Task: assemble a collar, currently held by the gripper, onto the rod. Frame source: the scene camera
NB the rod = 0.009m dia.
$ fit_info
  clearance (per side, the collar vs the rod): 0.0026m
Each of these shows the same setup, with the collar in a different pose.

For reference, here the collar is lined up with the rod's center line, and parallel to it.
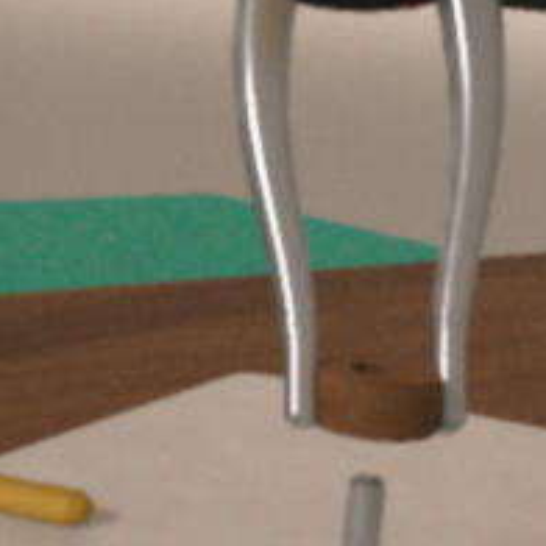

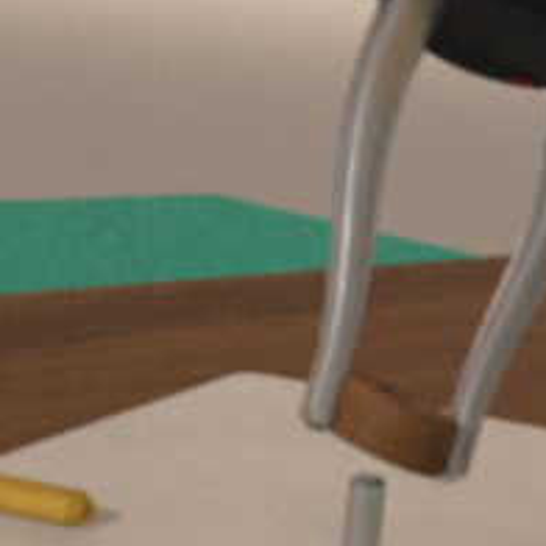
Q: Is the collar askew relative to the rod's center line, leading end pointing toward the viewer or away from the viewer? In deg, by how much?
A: Toward, 6°

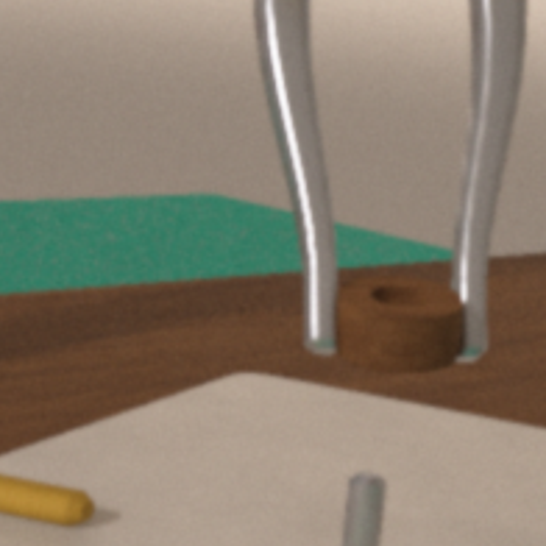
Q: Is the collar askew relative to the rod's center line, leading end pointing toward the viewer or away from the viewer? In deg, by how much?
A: Away, 9°

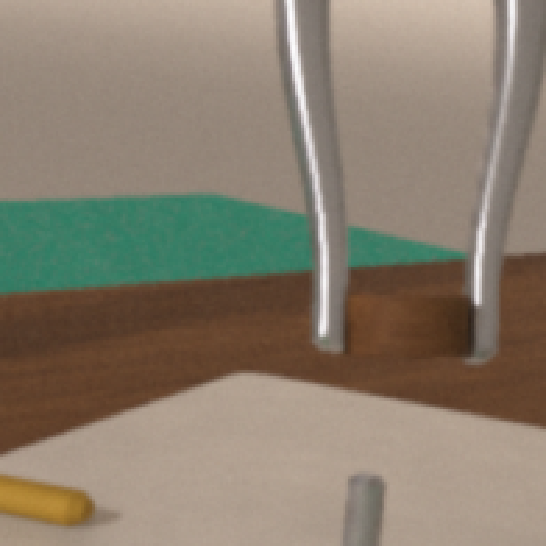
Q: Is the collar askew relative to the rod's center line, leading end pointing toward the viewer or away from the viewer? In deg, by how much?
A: Toward, 8°
